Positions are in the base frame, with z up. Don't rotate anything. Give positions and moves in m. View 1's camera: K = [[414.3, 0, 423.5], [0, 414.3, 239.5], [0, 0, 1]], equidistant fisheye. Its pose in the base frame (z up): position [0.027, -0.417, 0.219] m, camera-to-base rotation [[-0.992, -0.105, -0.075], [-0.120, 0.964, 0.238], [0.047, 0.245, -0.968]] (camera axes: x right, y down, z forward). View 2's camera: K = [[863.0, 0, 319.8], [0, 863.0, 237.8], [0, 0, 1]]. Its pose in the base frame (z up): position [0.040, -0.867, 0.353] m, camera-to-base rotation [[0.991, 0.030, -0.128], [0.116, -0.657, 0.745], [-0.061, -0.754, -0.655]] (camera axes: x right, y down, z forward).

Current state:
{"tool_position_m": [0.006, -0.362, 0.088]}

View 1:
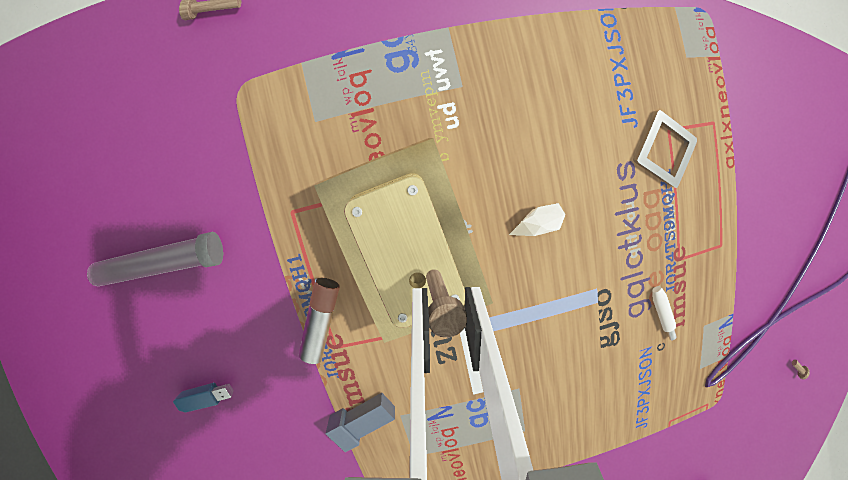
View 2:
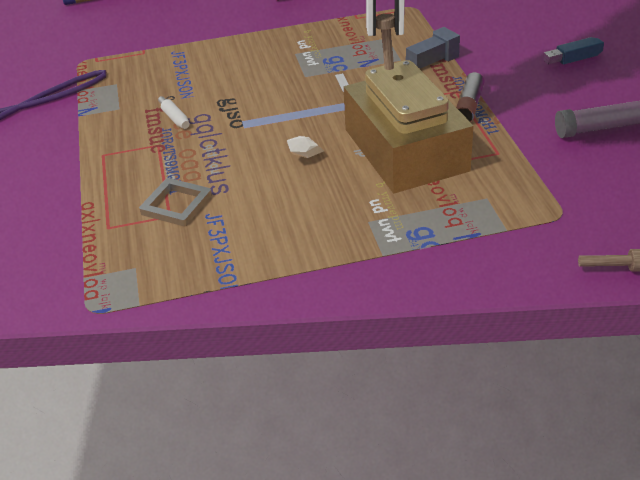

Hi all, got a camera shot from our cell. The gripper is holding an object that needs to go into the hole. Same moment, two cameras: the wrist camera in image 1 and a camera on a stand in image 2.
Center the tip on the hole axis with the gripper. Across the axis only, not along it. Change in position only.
[0.005, 0.006, 0.000]
